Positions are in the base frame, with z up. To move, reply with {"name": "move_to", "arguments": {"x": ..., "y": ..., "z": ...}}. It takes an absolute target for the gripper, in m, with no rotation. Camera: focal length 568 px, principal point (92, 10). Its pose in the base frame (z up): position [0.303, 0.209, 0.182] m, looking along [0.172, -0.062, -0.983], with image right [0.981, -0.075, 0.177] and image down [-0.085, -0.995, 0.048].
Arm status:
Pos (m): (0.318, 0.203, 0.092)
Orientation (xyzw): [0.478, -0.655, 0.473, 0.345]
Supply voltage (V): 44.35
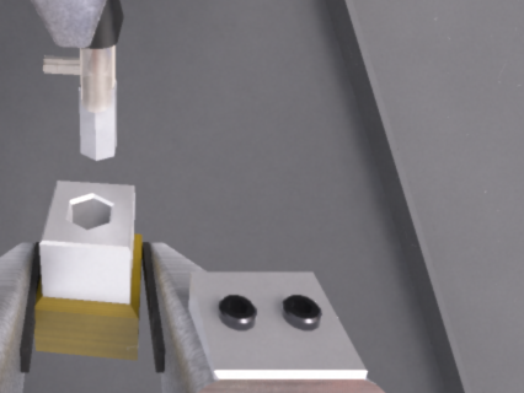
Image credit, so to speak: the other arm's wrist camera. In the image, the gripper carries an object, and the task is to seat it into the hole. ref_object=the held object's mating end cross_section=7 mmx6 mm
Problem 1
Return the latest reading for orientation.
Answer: [0.478, -0.655, 0.473, 0.345]
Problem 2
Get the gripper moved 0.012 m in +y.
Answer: {"name": "move_to", "arguments": {"x": 0.318, "y": 0.215, "z": 0.092}}
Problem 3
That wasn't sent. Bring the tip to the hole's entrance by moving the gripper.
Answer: {"name": "move_to", "arguments": {"x": 0.315, "y": 0.194, "z": 0.098}}
